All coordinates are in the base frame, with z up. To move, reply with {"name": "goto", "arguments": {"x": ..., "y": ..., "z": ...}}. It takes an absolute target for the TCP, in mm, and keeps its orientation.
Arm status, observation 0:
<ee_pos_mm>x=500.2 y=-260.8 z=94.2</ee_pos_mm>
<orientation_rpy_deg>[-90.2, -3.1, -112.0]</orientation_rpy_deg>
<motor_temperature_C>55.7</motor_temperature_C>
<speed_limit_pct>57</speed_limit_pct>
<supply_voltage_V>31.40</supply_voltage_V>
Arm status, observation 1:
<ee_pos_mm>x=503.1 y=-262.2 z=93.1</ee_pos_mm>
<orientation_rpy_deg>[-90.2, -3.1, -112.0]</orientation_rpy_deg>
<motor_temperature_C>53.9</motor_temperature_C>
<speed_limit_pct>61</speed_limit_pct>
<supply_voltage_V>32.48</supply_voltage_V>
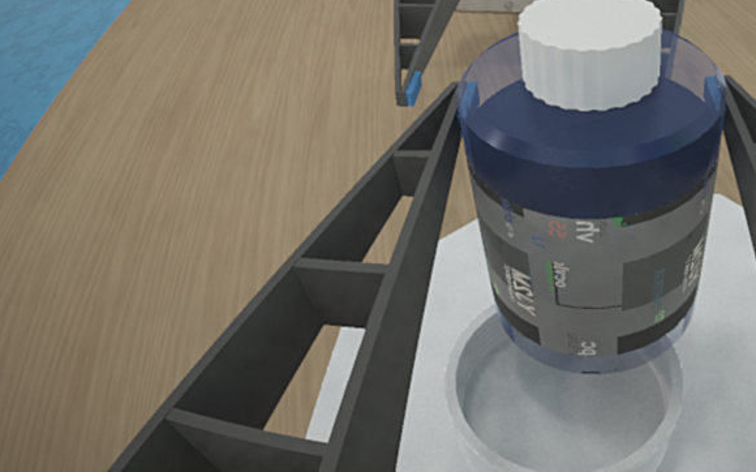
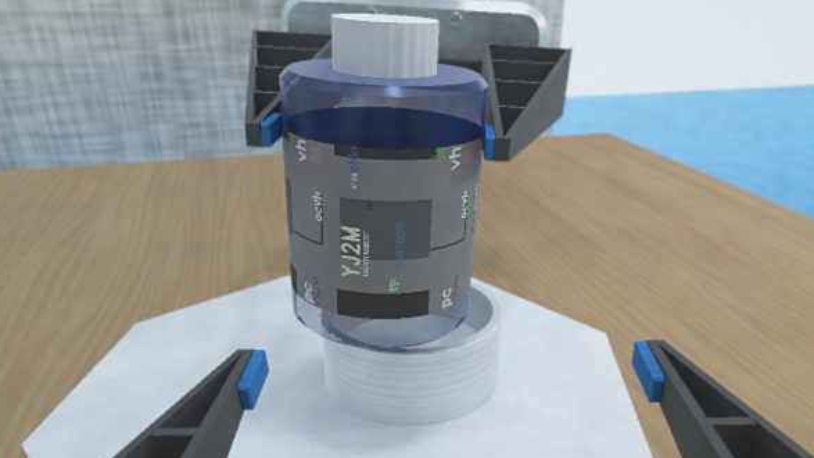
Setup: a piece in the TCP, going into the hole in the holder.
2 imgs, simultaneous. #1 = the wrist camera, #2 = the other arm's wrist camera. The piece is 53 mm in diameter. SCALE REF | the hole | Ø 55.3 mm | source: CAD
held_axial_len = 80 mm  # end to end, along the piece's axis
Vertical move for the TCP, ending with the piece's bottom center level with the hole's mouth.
{"name": "goto", "arguments": {"x": 503.1, "y": -262.2, "z": 83.5}}
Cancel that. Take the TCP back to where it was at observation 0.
{"name": "goto", "arguments": {"x": 500.2, "y": -260.8, "z": 94.2}}
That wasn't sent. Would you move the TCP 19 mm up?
{"name": "goto", "arguments": {"x": 503.1, "y": -262.2, "z": 112.1}}
